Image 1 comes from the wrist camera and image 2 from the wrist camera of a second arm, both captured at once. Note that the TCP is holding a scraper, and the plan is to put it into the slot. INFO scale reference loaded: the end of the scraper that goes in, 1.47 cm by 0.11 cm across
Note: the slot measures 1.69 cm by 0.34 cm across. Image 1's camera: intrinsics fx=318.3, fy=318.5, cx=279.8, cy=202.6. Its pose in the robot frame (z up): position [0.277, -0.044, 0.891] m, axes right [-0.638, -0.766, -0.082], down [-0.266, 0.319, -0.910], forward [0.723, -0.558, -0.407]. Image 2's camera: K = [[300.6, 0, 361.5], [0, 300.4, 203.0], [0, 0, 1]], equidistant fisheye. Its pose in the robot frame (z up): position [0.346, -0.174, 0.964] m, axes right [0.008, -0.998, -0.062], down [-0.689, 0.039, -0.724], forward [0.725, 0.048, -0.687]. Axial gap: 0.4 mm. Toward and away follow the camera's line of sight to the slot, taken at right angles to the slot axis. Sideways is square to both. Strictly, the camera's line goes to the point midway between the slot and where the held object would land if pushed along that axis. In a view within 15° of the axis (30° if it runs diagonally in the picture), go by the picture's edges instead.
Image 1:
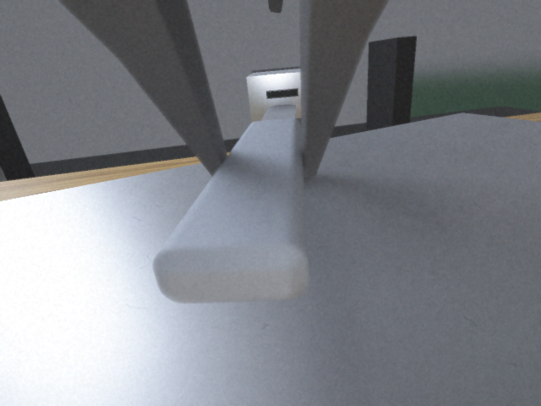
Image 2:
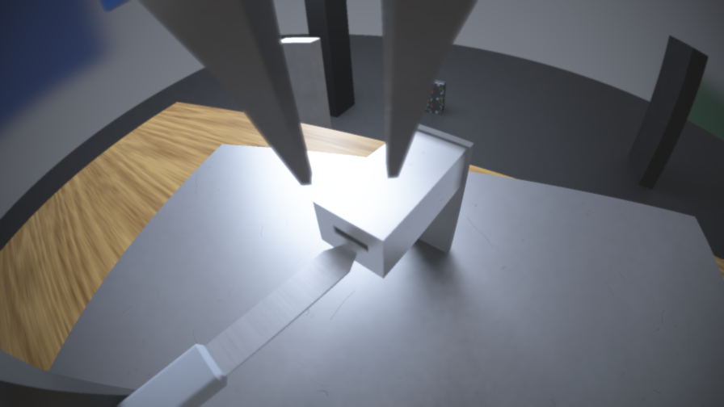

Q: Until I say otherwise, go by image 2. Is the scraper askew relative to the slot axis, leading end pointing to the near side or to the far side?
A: Near side
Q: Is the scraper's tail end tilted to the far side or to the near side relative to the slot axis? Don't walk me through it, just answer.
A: Far side
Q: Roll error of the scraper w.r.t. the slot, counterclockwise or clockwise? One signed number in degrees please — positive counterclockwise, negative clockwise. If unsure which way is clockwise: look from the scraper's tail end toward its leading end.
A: 0
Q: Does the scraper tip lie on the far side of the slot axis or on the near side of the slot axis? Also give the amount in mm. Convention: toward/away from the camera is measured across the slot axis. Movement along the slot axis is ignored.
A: Far side, 5.4 mm
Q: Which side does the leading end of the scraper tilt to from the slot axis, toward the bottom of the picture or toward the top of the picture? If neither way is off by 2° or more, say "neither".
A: Down
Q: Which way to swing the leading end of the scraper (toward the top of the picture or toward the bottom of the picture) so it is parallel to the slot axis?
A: Up
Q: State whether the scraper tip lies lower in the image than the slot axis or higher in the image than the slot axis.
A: Lower
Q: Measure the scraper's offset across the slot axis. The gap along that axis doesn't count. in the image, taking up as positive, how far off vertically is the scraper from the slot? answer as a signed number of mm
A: -3.0 mm
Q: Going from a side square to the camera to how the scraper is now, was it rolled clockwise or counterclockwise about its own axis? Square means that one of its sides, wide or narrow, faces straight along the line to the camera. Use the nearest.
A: Counterclockwise
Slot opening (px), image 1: (282, 93)
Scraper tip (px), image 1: (283, 105)
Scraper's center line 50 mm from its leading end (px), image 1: (278, 121)
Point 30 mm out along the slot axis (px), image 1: (284, 99)
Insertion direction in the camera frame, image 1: [-0.02, -0.41, 0.91]
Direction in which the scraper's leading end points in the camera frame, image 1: [0.05, -0.41, 0.91]
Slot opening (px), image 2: (350, 238)
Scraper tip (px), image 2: (350, 248)
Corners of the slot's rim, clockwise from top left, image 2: (333, 226), (367, 246), (367, 251), (334, 231)
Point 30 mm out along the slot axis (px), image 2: (294, 291)
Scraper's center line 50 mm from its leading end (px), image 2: (252, 330)
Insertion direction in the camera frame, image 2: [0.63, -0.56, 0.54]
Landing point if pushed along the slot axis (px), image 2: (351, 248)
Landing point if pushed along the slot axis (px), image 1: (282, 105)
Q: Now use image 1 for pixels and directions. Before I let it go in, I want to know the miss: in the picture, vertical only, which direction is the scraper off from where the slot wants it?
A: Down
